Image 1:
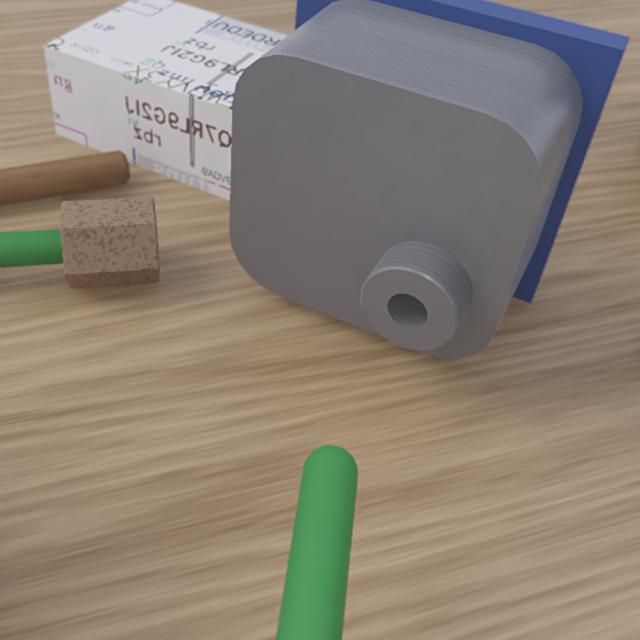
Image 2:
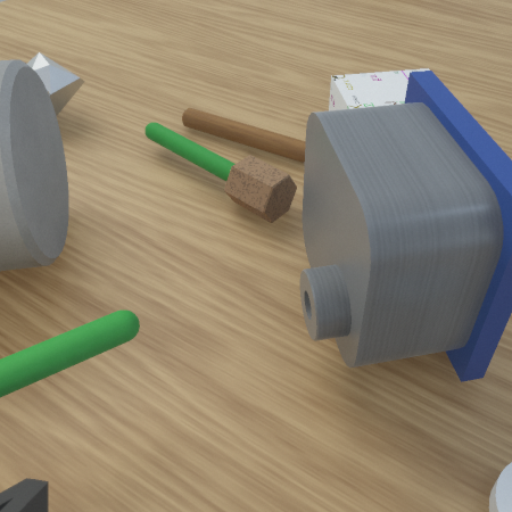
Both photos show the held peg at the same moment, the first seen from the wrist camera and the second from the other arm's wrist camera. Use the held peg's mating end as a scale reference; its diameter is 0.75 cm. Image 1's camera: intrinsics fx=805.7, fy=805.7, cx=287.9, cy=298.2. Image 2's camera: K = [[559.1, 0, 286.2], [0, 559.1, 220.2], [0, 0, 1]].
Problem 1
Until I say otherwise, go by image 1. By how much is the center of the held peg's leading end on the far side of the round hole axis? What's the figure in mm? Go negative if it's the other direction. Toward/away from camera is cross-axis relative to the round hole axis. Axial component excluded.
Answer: -10

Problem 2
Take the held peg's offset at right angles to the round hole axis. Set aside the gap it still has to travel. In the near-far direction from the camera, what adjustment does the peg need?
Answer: Move it farther from the camera.

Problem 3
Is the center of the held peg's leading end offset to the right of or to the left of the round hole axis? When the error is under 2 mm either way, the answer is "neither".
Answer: neither

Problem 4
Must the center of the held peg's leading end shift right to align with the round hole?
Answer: No

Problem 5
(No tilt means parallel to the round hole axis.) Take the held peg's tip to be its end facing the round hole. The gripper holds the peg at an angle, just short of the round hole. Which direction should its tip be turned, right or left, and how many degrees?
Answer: Right, 19 degrees
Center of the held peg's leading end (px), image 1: [333, 451]
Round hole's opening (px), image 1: [407, 311]
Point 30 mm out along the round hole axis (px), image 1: [337, 422]
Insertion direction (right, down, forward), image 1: [0.46, -0.57, 0.68]
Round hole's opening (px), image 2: [307, 305]
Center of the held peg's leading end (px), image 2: [138, 319]
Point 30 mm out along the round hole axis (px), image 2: [192, 323]
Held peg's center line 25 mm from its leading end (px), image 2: [26, 367]
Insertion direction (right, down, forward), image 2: [0.98, -0.13, 0.17]
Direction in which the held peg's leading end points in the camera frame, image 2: [0.85, -0.34, 0.39]
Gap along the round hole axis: 42 mm
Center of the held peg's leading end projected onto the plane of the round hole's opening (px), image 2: [312, 292]
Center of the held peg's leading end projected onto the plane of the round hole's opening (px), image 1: [435, 281]

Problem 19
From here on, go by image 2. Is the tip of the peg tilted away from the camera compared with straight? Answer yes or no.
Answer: yes
